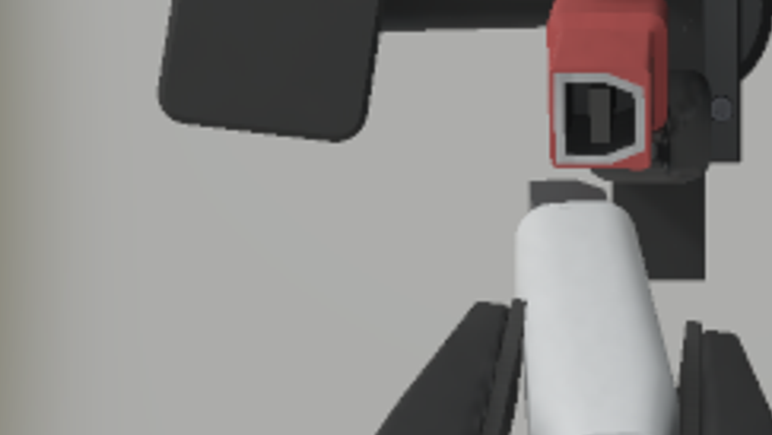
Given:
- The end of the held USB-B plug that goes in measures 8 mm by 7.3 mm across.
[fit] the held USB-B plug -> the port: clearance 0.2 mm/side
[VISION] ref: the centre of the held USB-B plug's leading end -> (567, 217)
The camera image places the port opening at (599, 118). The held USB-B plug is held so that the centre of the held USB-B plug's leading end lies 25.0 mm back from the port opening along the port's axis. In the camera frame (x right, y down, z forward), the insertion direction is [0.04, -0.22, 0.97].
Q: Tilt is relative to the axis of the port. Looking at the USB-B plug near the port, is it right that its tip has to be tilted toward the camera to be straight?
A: Yes
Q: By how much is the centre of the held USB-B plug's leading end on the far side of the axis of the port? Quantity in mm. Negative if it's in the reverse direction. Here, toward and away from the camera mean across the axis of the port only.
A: 0
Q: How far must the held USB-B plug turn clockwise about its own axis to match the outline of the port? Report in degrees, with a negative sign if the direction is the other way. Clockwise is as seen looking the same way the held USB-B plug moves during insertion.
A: 0
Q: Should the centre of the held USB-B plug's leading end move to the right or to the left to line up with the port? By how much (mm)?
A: Right, 1 mm
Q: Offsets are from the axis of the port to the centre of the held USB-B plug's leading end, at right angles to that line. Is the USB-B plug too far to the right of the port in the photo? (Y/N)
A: N
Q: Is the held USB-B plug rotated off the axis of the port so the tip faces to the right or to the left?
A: Left
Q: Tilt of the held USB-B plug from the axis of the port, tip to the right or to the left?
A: Left
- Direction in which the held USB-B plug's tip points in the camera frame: [-0.10, -0.17, 0.98]
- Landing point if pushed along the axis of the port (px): (585, 120)
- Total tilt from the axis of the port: 9°
